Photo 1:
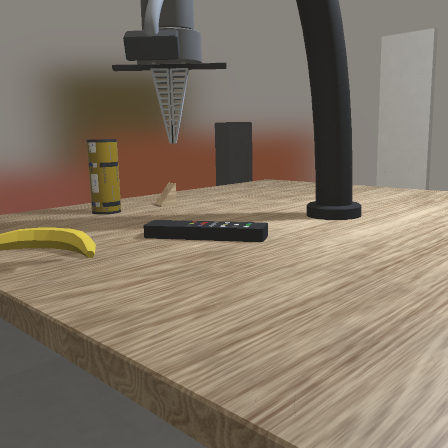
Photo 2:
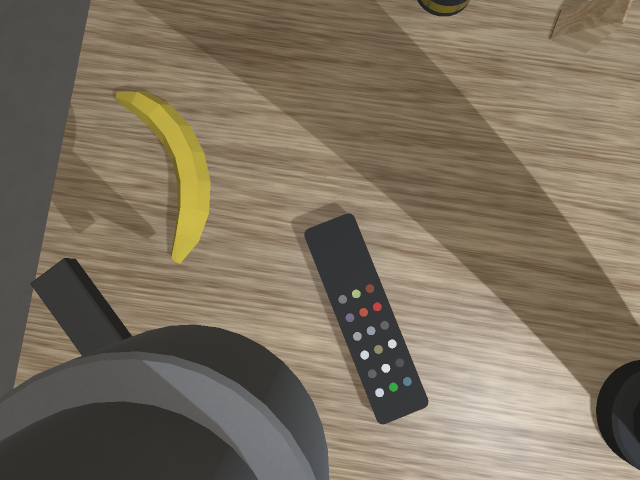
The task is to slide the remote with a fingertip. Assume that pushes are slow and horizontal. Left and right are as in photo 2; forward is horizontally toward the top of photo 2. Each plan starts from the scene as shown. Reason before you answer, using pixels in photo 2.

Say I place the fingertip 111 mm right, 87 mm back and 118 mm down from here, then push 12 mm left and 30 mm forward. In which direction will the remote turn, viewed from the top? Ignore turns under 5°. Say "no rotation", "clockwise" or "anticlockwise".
Center of mass: (364, 315)
Path: (413, 438) to (398, 401)
The line of the push goes through the center of mass.
That leaves almost no lever to turn it.
Answer: no rotation

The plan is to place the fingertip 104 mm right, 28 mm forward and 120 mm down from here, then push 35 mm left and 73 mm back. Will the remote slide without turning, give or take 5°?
Center of mass: (364, 315)
Path: (402, 295) to (361, 384)
Looking along the push, its line passes 22 mm left of the center of mass.
Pushing on the left turns it clockwise.
Answer: No

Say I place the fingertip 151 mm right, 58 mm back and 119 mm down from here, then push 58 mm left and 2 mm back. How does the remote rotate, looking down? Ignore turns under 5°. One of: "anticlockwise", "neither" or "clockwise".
Center of mass: (364, 315)
Path: (461, 401) to (389, 403)
Looking along the push, its line passes 71 mm left of the center of mass.
Pushing on the left turns it clockwise.
Answer: clockwise

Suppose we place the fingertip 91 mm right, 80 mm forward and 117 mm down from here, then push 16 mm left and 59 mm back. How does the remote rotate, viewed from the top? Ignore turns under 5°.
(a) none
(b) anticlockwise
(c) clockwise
Center of mass: (364, 315)
Path: (386, 233) to (368, 304)
The line of the push goes through the center of mass.
The fingertip meets that side 53° from head-on, so it slides along it, and the force ends up right of the center of mass.
That turns it counterclockwise.
Answer: b

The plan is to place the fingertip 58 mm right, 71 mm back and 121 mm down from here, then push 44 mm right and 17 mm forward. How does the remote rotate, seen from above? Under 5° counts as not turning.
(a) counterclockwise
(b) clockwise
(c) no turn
Center of mass: (364, 315)
Path: (347, 416) to (400, 394)
Looking along the push, its line passes 71 mm right of the center of mass.
Pushing on the right turns it counterclockwise.
Answer: a
